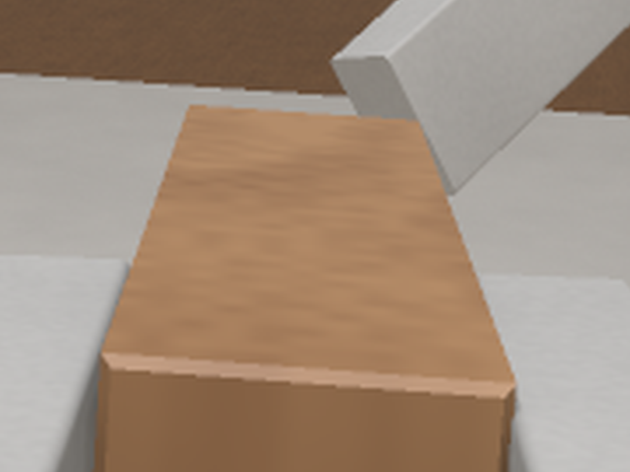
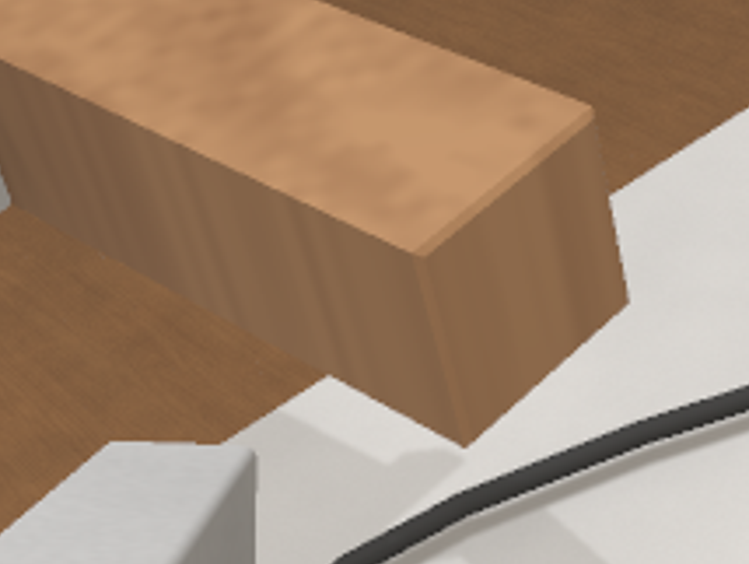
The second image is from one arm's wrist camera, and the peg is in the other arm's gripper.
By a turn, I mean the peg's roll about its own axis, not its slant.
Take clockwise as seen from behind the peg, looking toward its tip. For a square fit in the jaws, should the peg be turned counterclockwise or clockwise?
counterclockwise
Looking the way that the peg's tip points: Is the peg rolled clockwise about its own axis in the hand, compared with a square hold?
yes
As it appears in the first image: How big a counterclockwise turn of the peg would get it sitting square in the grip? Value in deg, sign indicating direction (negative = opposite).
2
